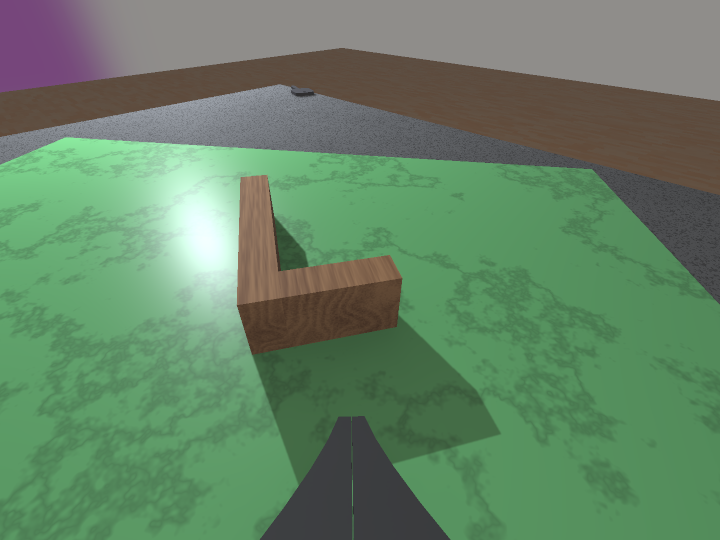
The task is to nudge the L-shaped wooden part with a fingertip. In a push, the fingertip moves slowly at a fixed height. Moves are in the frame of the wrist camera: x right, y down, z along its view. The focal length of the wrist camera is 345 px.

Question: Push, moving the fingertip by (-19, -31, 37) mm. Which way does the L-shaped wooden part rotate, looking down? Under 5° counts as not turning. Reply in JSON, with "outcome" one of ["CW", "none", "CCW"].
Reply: {"outcome": "none"}

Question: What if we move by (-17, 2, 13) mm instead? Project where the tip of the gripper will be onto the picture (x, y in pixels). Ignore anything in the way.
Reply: (302, 414)

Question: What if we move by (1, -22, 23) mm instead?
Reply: (356, 339)
